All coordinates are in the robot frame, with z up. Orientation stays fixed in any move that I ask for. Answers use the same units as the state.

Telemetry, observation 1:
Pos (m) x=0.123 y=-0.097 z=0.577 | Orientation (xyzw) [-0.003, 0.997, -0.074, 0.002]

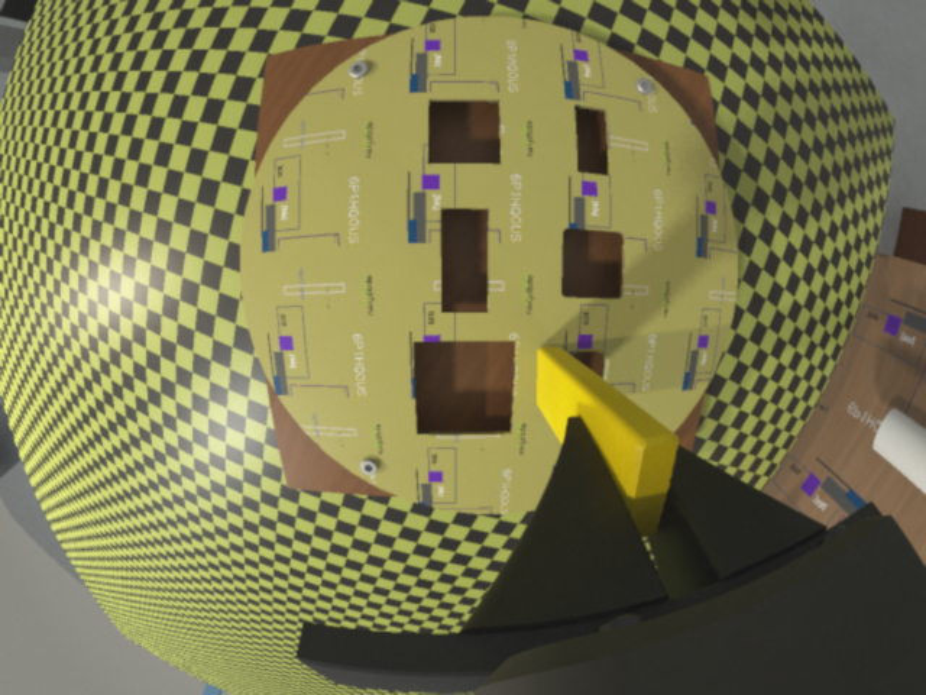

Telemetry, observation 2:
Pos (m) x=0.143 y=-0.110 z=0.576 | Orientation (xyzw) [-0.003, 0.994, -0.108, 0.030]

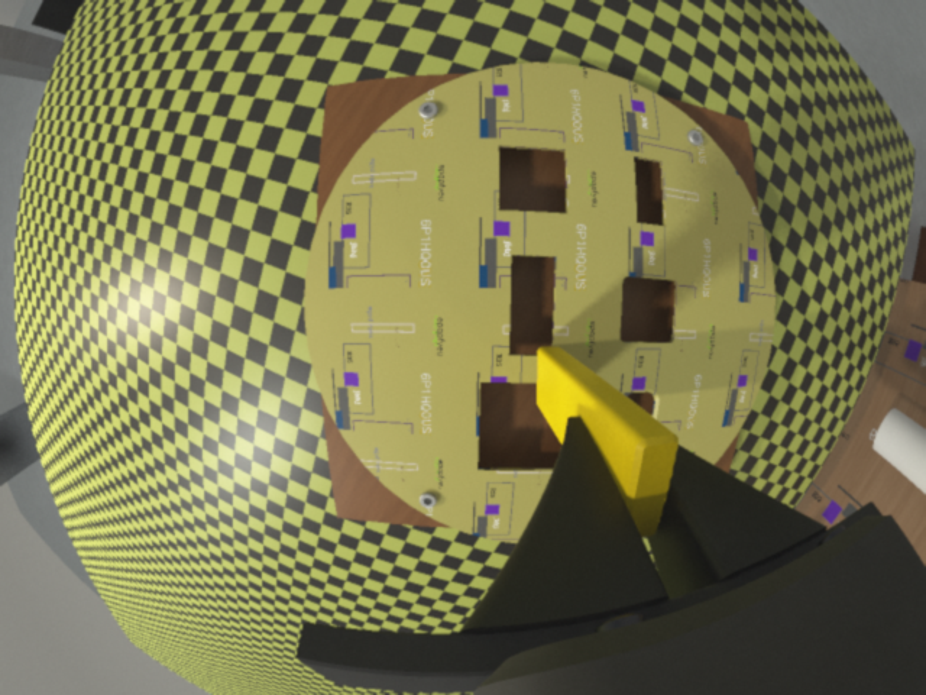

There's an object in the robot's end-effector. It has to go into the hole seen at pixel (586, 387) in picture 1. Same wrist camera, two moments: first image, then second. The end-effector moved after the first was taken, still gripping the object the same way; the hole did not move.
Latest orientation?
[-0.003, 0.994, -0.108, 0.030]

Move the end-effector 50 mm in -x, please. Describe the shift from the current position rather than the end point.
x=-0.050 y=0.000 z=0.000

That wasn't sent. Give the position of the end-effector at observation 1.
x=0.123 y=-0.097 z=0.577
